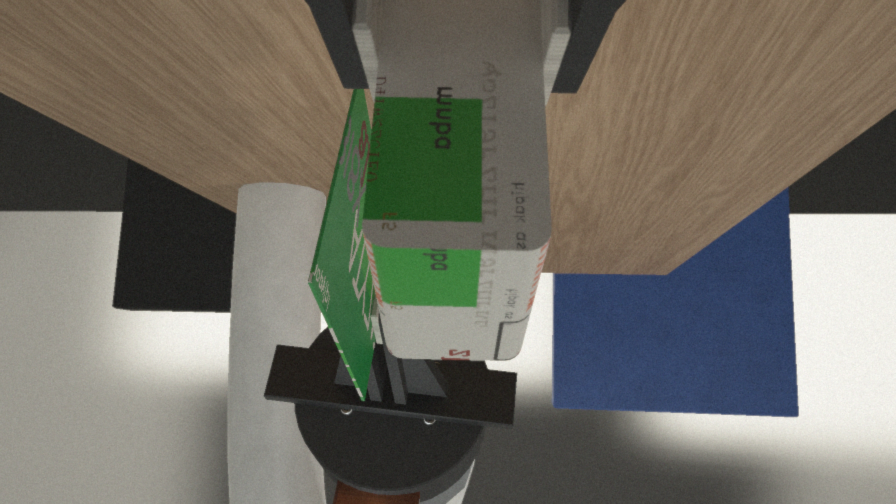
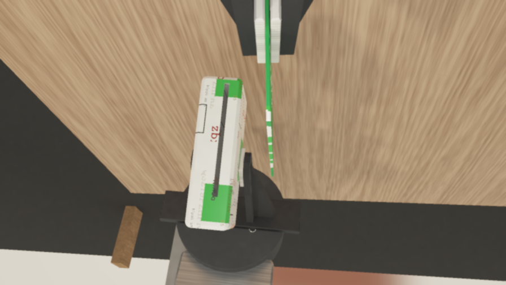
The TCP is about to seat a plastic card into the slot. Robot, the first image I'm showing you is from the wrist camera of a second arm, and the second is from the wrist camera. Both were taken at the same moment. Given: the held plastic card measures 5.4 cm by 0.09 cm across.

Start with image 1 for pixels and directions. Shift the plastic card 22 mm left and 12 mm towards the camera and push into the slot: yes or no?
No. That move goes the wrong way. Turn the plastic card 5° clockwise, as seen from its rear end. Shift the plastic card 22 mm right and 12 mm towards the camera. Then push it straight in.

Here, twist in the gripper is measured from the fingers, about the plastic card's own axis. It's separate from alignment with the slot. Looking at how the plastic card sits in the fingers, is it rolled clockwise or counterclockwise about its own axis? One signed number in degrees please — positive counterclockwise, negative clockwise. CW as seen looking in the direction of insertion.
0
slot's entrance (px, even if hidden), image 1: (444, 137)
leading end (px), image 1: (336, 168)
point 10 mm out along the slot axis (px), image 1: (444, 170)
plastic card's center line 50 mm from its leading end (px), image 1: (364, 270)
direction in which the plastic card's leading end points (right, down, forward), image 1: [-0.02, -0.46, -0.89]
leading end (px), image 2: (271, 113)
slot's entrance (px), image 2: (221, 138)
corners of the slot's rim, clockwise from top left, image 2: (224, 83), (229, 83), (217, 197), (212, 196)
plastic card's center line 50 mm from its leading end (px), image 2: (269, 65)
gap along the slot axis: 22 mm
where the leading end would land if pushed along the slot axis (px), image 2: (271, 125)
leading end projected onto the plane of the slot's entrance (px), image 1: (319, 99)

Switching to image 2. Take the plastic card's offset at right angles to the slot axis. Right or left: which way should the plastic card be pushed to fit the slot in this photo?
It should be pushed to the left.
